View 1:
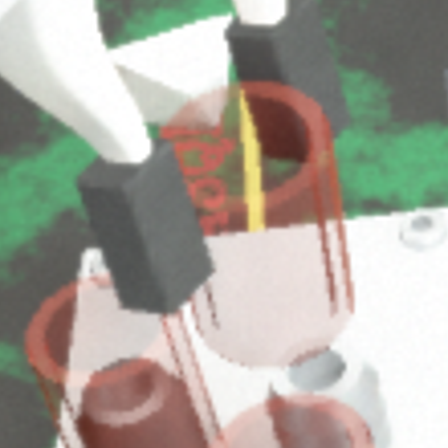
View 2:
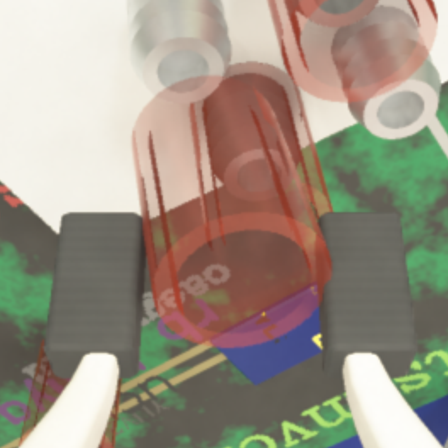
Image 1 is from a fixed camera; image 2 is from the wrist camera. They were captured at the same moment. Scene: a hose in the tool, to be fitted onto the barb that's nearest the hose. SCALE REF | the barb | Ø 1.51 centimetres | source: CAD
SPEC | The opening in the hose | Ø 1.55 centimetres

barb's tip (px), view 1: x=316, y=370
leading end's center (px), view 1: x=274, y=305
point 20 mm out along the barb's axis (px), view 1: x=284, y=257
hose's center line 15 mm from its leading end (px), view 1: x=259, y=226
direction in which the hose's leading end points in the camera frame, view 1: [0.14, 0.56, 0.82]
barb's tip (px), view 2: x=183, y=71
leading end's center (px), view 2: x=205, y=140
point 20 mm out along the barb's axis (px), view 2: x=195, y=165
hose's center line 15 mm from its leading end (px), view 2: x=222, y=206
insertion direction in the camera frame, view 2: [-0.12, -0.73, 0.67]
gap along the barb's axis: 13 mm
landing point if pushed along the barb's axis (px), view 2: x=196, y=82
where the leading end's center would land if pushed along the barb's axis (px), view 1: x=294, y=375
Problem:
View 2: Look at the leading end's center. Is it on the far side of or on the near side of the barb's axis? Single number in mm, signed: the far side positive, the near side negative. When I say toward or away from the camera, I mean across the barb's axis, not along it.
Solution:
2
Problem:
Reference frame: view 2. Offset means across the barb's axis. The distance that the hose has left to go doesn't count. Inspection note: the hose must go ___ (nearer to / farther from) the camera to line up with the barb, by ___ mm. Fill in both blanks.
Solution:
Nearer to, 2 mm
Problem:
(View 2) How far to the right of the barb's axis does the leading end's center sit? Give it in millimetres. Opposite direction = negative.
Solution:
2
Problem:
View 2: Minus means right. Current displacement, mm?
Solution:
-2 mm
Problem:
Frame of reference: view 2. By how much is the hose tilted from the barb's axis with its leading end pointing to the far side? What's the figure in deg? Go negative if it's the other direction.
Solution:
7
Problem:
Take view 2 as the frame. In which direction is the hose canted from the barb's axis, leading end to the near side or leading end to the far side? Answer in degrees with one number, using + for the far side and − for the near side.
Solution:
7
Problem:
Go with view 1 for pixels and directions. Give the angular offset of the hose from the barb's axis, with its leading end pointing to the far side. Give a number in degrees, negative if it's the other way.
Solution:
7
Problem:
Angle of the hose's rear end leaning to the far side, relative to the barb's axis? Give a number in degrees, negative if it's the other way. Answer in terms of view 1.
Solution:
-7
